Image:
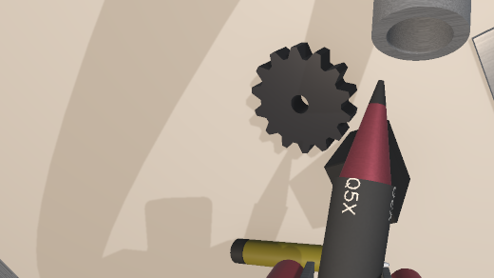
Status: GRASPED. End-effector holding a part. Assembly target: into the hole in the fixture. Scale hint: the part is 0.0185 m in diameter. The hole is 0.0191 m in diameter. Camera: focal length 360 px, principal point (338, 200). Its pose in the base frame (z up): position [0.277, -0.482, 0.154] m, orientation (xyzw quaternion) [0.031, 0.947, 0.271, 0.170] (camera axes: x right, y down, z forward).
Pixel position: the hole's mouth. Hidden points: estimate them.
(419, 37)
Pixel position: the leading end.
(381, 81)
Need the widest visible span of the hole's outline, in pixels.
68
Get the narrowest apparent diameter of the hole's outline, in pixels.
37
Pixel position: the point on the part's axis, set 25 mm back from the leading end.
(368, 162)
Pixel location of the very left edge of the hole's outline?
(386, 37)
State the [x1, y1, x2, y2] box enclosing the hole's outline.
[386, 17, 453, 53]
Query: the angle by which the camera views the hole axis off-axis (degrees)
60
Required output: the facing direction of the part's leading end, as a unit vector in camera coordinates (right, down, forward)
[0.16, -0.99, 0.05]
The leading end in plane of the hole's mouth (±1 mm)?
No
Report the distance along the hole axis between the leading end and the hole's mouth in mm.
11 mm
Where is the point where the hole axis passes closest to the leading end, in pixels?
(417, 75)
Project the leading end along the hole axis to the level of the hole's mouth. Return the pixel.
(383, 45)
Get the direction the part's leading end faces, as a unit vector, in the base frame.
[-0.10, -0.79, -0.60]
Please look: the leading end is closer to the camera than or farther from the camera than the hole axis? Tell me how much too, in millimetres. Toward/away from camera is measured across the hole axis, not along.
4 mm farther
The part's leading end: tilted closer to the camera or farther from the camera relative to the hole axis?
Closer
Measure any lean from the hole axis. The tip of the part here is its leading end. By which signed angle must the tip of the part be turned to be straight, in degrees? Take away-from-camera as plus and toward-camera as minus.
+2°
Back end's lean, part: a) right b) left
b
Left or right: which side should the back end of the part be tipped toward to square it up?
Right
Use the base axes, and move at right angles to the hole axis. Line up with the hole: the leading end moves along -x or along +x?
-x
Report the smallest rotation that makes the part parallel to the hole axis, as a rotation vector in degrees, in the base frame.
[1, -4, 5]
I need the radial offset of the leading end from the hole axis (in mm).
11
